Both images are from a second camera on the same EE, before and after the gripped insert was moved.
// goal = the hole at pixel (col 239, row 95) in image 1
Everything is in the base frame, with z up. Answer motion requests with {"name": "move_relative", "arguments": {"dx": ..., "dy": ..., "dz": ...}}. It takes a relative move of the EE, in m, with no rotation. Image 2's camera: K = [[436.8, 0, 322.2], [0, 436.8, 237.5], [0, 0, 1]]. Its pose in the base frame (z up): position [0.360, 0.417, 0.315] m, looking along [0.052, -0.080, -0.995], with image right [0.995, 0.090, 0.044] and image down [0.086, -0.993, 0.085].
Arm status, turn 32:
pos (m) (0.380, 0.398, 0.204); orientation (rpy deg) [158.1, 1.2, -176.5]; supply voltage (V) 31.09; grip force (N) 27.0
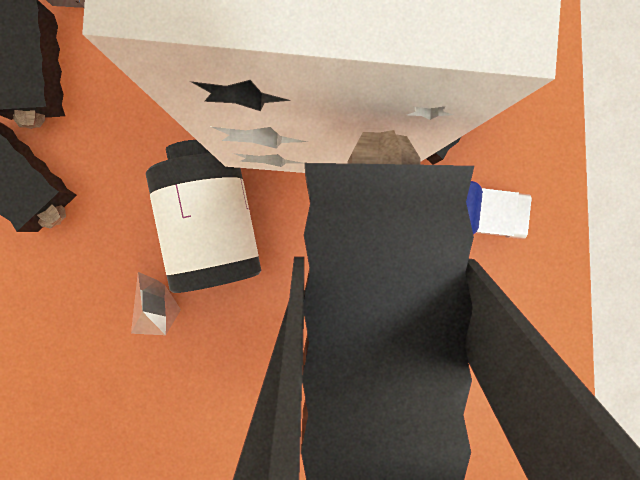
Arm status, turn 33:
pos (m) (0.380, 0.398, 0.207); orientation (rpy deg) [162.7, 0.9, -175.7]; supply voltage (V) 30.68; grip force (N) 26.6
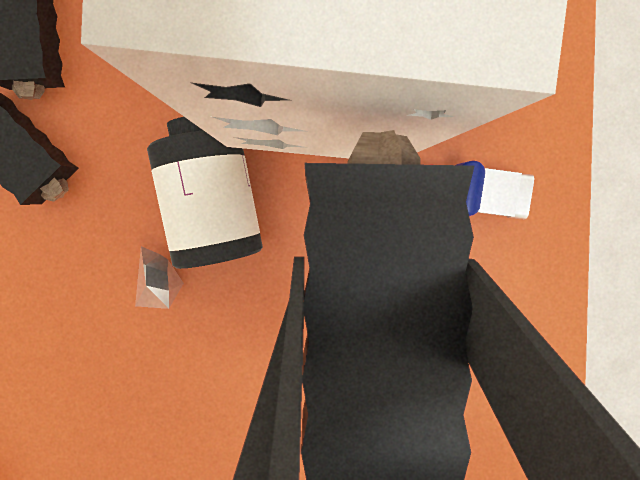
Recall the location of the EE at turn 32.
(0.380, 0.398, 0.204)
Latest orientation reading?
[162.7, 0.9, -175.7]
